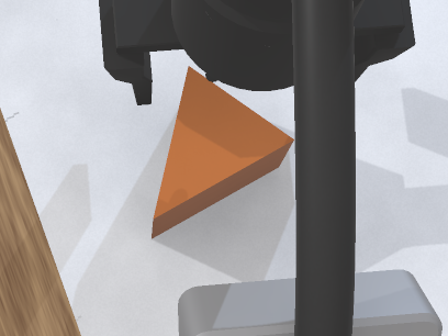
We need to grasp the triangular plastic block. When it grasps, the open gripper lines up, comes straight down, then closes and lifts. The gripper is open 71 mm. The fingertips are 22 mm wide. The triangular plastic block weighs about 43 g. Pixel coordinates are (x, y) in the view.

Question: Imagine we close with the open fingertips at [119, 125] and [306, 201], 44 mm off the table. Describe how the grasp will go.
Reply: The fingers miss it, and close on air.
